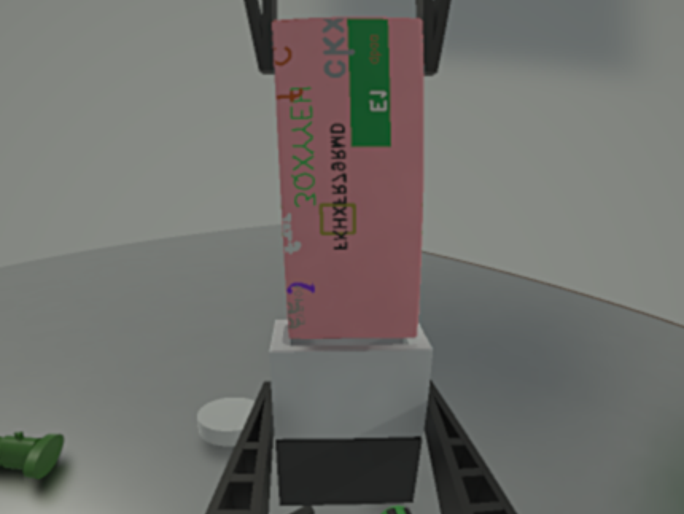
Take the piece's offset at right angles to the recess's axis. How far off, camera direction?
10.0 mm too close to the camera.

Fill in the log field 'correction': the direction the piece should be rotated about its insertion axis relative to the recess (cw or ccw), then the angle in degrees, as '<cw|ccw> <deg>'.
ccw 3

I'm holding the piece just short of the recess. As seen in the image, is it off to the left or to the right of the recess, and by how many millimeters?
To the right, 0.8 mm

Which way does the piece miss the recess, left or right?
right

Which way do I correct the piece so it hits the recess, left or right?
left
